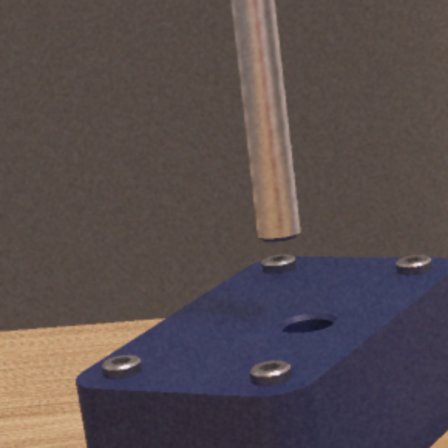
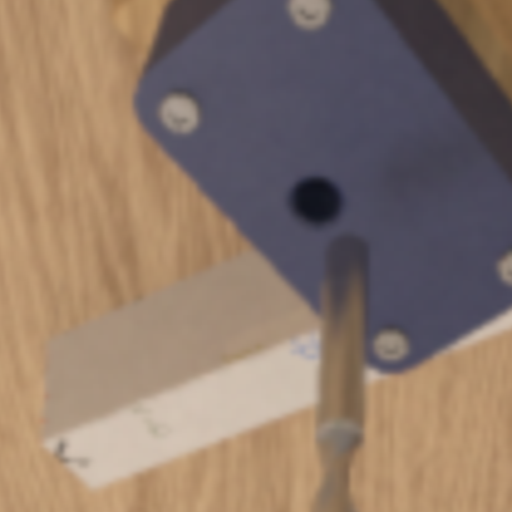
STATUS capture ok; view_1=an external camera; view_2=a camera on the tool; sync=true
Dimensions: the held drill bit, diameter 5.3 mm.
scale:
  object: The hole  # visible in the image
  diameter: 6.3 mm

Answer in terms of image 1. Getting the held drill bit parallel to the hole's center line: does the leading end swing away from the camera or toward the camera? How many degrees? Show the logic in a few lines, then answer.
Leading end at (279, 238)
20 mm back along its center line: (261, 76)
If it were straight, that would be at (256, 79)
The difference has a component of 1.9 px away from the camera
At about 1.41 px/mm, that's 1.9 / 1.41 = 1.3 mm
Its tail end leans asin(1.3 / 20) = 4° that way, so its leading end points toward the camera
Answer: Away, 4°
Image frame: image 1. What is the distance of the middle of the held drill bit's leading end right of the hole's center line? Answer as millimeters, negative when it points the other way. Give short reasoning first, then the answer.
Leading end at (279, 238), hole at (307, 322)
Gap along the axis ≈ 10.0 mm
Pushed straight in, it lands at (290, 314)
Its miss has a component of 15.4 px left
Scale that way ≈ 8.14 px/mm
Offset = 15.4 / 8.14 = 1.9 mm
Answer: -1.9
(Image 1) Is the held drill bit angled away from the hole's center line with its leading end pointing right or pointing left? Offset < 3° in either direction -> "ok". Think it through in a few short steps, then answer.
Leading end at (279, 238)
20 mm back along its center line: (261, 76)
If it were straight, that would be at (256, 79)
The difference has a component of 5.0 px right
At about 8.27 px/mm, that's 5.0 / 8.27 = 0.6 mm
Its tail end leans asin(0.6 / 20) = 2° that way, so its leading end points left
Answer: ok
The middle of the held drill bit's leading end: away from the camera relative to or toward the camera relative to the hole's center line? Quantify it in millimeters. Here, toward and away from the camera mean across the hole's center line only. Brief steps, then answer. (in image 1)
Image 1: leading end at (279, 238), hole at (307, 322)
Image 2: leading end at (347, 250), hole at (316, 203)
Let g be the gap along the axis, d the offset away from image 1's camera, and s the offset to the right in image 1
s ≈ -1.9 mm
In image 1 it looks 10.8 mm out along the axis: 0.95 g + 0.3 d = 10.8
In image 2 it looks 4.6 mm across the axis (right is positive): 0.98 d - 0.21 s = 4.6
Solving: g = 10.0 mm, d = 4.3 mm
Answer: Away, 4.3 mm
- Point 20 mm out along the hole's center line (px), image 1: (284, 164)
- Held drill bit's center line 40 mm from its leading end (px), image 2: (337, 498)
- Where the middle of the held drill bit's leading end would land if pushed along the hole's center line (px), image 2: (354, 203)
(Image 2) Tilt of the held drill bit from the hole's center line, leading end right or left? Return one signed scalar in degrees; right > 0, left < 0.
-3
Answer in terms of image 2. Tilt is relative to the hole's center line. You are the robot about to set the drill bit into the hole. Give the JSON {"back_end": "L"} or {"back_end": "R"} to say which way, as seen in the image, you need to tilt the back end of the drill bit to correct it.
{"back_end": "L"}
